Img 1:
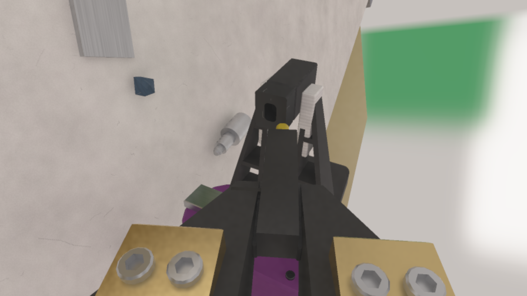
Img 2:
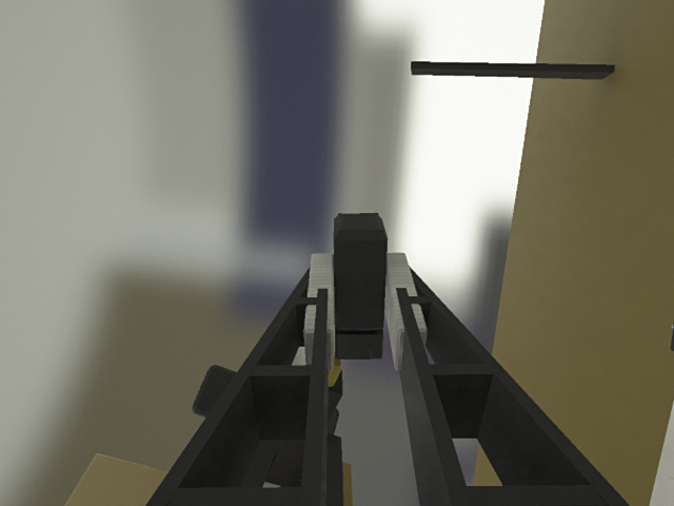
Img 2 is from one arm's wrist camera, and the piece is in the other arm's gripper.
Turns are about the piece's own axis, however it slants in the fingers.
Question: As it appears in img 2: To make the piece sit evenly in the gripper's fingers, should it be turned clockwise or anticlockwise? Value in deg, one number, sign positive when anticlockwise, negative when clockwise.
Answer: 0

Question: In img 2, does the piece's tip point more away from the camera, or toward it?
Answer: toward
